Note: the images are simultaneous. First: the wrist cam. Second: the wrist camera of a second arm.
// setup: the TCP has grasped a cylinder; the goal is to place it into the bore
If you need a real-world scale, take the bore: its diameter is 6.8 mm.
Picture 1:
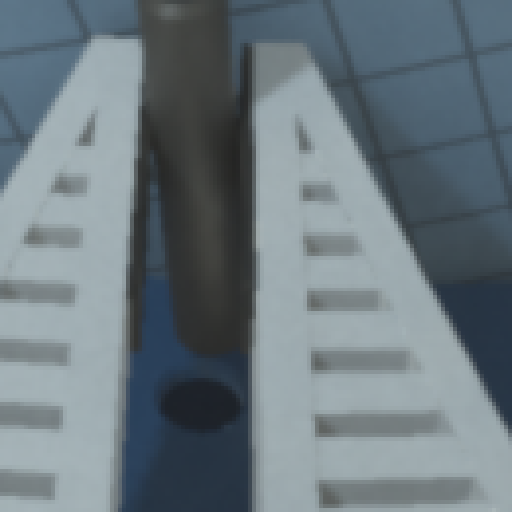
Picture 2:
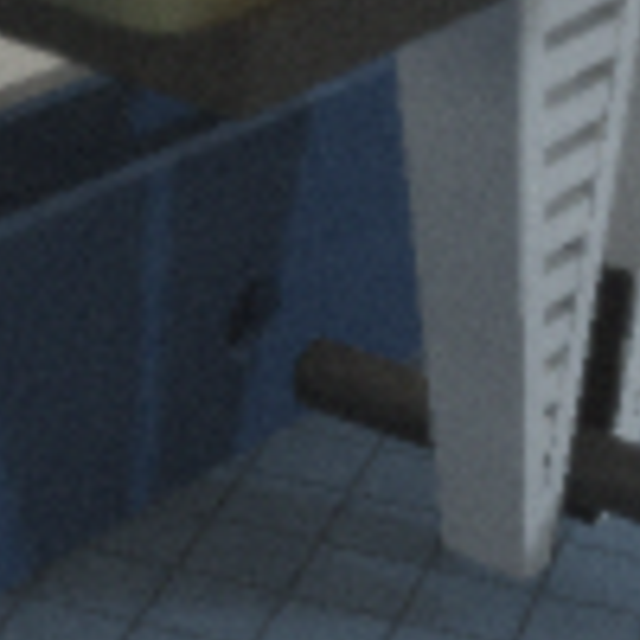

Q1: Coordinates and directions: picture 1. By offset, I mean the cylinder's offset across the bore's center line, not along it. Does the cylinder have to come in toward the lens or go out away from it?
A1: in
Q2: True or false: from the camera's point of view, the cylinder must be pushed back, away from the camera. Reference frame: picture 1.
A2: False
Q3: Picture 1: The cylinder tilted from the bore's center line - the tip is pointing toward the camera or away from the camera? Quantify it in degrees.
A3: 0 degrees
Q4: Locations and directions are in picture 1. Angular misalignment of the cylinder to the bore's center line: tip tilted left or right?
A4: Right
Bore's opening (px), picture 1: (202, 396)
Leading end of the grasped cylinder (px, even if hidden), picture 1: (213, 331)
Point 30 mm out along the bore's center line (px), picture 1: (204, 153)
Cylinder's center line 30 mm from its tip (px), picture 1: (188, 67)
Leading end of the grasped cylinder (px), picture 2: (306, 369)
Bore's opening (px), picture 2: (254, 317)
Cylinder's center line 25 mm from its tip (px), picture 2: (574, 461)
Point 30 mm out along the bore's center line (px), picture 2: (560, 435)
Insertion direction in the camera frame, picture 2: [-0.83, -0.32, 0.46]
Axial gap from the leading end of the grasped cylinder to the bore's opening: 6.2 mm
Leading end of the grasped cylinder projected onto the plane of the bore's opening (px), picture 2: (246, 345)
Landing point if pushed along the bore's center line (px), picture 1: (212, 373)
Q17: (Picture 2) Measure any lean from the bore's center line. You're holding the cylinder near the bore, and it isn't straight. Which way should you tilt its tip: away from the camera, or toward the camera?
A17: away
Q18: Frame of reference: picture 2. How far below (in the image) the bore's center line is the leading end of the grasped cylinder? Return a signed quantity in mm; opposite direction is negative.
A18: 2.5
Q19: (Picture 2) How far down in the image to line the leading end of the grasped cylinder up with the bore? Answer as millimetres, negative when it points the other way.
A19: -2.5
